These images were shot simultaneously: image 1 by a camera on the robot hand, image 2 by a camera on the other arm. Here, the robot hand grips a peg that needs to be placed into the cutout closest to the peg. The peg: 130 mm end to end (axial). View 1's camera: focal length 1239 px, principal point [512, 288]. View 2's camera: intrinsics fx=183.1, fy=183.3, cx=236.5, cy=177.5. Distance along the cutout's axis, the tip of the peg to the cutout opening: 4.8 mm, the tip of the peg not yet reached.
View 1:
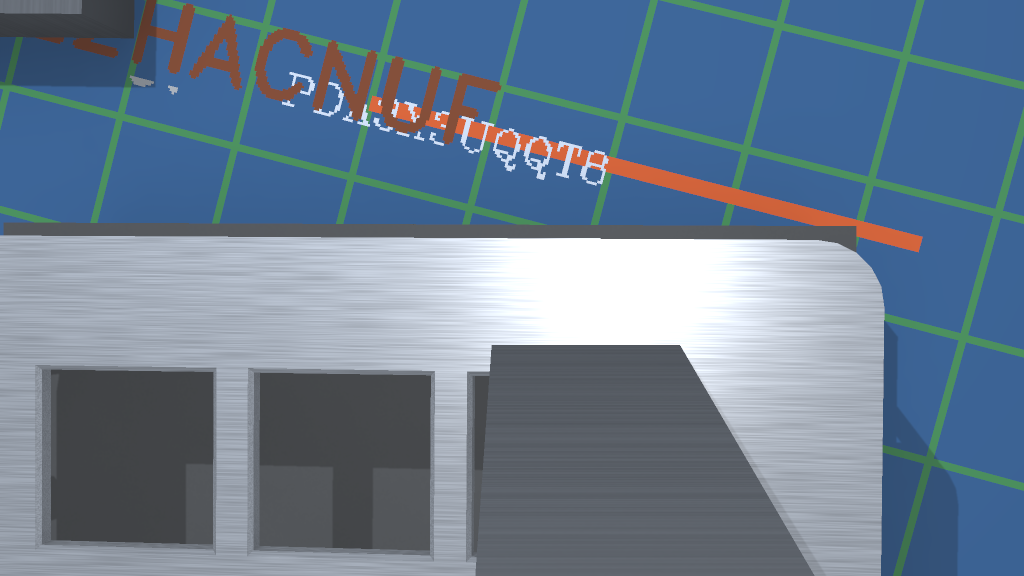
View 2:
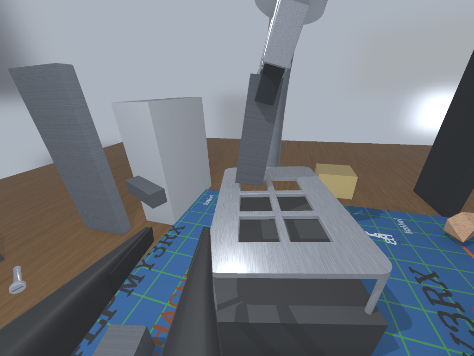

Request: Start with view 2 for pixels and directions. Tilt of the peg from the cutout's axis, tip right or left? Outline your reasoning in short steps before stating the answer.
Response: Tip at [248, 179]
50 mm back along its center line: [254, 145]
If it were straight, that would be at [248, 145]
The difference has a component of 6.1 px right
At about 0.75 px/mm, that's 6.1 / 0.75 = 8.1 mm
Its rear end leans asin(8.1 / 50) = 9° that way, so its tip points left
Answer: Left

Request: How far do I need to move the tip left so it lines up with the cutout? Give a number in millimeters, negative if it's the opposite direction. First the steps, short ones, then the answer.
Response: Tip at [248, 179], cutout at [253, 184]
Gap along the axis ≈ 4.8 mm
Pushed straight in, it lands at [248, 182]
Its miss has a component of 5.4 px left
Scale that way ≈ 0.7 px/mm
Offset = 5.4 / 0.7 = 7.7 mm
Answer: -7.7

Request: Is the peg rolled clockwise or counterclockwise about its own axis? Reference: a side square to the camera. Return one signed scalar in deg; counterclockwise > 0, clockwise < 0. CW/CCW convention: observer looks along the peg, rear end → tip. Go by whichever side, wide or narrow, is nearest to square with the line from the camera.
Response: 5

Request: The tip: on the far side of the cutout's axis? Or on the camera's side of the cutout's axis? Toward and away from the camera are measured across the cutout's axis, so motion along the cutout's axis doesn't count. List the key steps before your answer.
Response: Tip at [248, 179], cutout at [253, 184]
Gap along the axis ≈ 4.8 mm
Pushed straight in, it lands at [248, 182]
Its miss has a component of 1.4 px away from the camera
Scale that way ≈ 0.32 px/mm
Offset = 1.4 / 0.32 = 4.4 mm
Answer: Far side

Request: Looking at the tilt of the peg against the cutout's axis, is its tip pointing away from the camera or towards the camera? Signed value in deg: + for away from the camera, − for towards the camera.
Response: -5

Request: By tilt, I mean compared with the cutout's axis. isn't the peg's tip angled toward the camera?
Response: yes

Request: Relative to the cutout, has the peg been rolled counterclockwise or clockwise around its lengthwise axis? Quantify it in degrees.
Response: 0 deg
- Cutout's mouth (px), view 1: [562, 469]
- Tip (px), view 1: [584, 435]
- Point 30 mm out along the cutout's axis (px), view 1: [554, 496]
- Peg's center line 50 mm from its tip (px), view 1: [602, 530]
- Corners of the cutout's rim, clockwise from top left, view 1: [472, 376], [655, 379], [653, 562], [470, 557]
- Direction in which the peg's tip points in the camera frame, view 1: [0.00, -0.18, 0.98]
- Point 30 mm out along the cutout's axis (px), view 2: [253, 164]
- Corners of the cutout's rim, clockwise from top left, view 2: [241, 178], [265, 178], [268, 190], [240, 190]
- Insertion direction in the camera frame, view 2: [0.04, 0.90, 0.43]
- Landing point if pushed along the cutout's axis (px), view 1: [585, 432]
